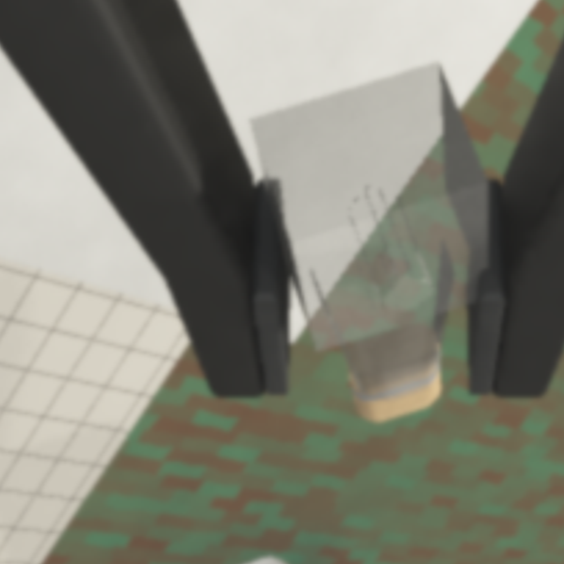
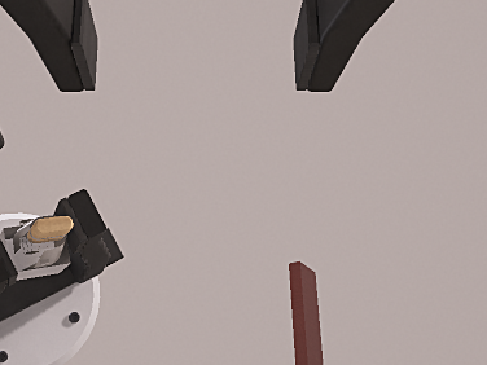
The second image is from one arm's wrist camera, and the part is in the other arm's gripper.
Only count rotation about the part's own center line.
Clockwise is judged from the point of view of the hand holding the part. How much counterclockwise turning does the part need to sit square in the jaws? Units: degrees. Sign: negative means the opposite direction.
-17
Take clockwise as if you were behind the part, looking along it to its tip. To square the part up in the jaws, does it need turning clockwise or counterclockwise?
clockwise
